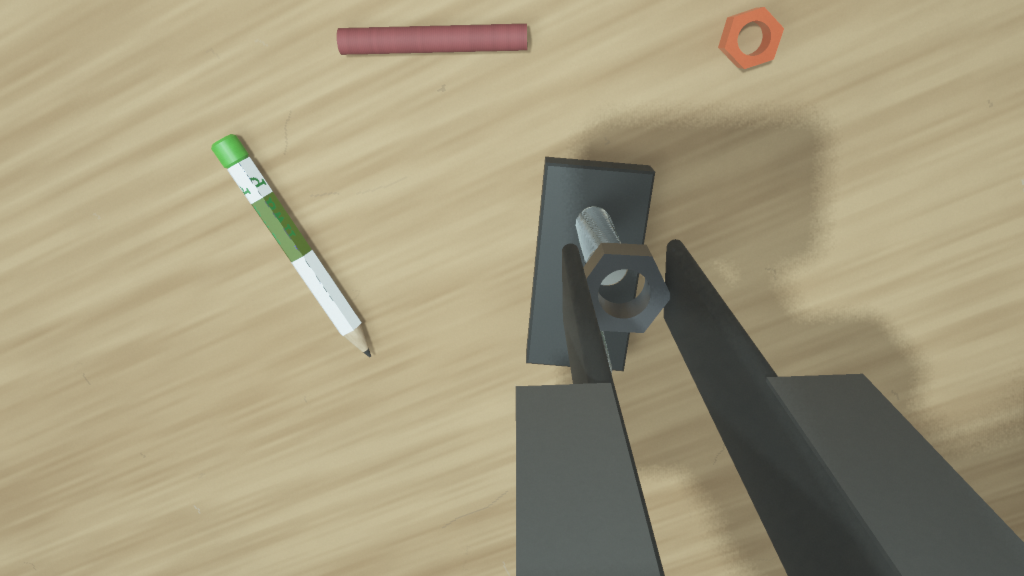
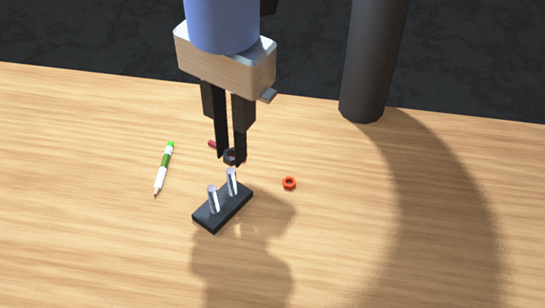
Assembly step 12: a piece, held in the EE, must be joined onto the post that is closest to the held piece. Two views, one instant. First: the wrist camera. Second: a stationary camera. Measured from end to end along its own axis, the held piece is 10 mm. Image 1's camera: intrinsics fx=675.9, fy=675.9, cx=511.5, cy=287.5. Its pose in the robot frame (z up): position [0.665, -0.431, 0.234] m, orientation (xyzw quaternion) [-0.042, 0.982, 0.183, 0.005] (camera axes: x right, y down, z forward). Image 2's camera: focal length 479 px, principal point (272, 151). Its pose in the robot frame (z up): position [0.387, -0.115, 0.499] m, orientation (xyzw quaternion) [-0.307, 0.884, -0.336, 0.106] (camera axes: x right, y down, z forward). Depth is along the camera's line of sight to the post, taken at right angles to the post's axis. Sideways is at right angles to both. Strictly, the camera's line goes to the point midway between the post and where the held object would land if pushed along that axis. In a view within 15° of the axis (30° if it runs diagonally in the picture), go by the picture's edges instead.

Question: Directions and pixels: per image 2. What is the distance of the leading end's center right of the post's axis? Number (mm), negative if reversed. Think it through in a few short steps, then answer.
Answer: Leading end at (232, 159), post at (230, 170)
Gap along the axis ≈ 17.8 mm
Pushed straight on, it lands at (232, 169)
Its miss has a component of 2.1 px right
Scale that way ≈ 0.85 px/mm
Offset = 2.1 / 0.85 = 2.5 mm
Answer: 2.5

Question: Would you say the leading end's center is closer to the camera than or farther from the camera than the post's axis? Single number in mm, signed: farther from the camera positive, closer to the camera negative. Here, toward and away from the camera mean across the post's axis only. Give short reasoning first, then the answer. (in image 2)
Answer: Image 2: leading end at (232, 159), post at (230, 170)
Image 1: leading end at (620, 280), post at (607, 266)
Let g be the gap along the axis, d the offset away from image 2's camera, and s the offset to the right in image 2
s ≈ 2.5 mm
In image 2 it looks 12.2 mm out along the axis: 0.63 g + 0.78 d = 12.2
In image 1 it looks 4.3 mm out along the axis: 0.35 g - 0.88 d - 0.32 s = 4.3
Solving: g = 17.8 mm, d = 1.3 mm
Answer: 1.3

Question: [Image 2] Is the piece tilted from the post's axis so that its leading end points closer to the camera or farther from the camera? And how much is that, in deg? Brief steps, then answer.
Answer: If it were straight, the piece would be seen about 40° from end-on
It's seen about 43° from end-on
Its rear end leans 43 - 40 = 3° farther from the camera, so its leading end points closer to the camera
Answer: closer, 3°

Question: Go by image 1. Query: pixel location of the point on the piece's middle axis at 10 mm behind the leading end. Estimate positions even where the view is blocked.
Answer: (624, 294)

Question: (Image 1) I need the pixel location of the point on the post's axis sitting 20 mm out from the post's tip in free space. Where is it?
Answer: (616, 293)

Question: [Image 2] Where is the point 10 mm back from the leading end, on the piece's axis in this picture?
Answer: (231, 153)

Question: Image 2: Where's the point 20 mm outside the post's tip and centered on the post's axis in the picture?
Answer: (230, 159)

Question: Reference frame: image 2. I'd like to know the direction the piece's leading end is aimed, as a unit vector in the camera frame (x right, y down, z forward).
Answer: [-0.01, 0.69, 0.73]

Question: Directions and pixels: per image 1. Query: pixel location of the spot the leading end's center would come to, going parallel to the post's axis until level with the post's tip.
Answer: (611, 257)

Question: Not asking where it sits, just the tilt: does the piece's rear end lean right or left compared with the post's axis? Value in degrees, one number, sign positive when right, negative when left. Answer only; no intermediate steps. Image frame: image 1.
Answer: -1

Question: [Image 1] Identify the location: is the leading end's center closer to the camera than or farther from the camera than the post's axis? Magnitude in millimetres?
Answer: closer, 2.0 mm
